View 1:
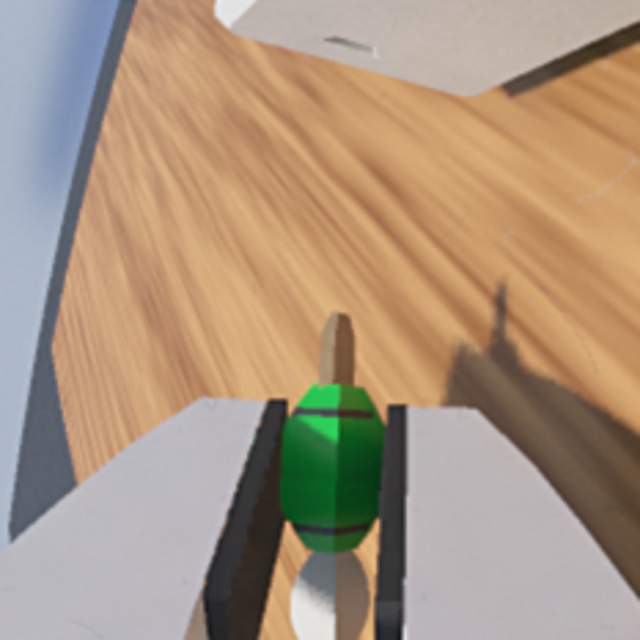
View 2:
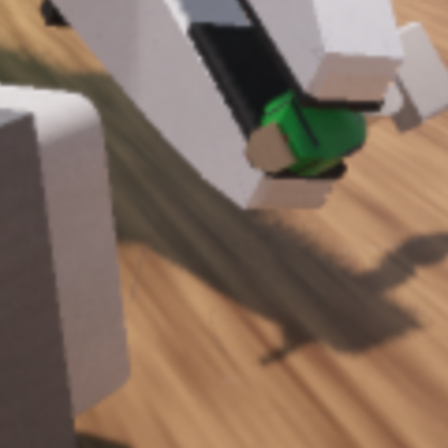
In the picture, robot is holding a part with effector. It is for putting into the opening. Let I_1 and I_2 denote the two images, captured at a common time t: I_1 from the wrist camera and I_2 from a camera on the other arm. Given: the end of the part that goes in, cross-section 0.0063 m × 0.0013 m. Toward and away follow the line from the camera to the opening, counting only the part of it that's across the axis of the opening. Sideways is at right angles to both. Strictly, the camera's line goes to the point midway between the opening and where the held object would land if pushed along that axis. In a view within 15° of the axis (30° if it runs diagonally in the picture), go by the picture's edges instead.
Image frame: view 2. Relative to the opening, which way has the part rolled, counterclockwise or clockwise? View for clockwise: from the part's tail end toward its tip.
clockwise
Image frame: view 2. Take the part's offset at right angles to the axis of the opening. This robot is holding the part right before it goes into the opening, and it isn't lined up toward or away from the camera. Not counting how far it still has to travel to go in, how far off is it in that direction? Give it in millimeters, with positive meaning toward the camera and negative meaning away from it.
+1.9 mm
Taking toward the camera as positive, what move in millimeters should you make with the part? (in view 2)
-1.9 mm
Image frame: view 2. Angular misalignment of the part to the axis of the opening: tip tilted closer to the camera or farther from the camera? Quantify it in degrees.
0°
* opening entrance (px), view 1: (351, 46)
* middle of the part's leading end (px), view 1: (341, 313)
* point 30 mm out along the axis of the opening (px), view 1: (337, 311)
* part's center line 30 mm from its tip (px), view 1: (331, 588)
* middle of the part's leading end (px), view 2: (249, 160)
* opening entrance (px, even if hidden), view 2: (81, 212)
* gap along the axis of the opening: 29.6 mm
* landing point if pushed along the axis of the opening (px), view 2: (105, 234)
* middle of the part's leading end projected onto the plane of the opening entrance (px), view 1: (354, 61)
